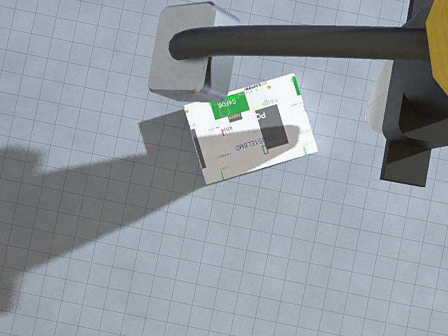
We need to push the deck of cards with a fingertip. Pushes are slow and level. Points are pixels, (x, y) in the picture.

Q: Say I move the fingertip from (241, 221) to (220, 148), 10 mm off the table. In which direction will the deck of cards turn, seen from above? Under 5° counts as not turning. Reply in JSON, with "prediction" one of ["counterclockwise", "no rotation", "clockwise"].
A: {"prediction": "clockwise"}

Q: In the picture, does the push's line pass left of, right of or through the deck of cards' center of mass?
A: Left of it

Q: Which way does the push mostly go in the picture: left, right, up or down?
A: up
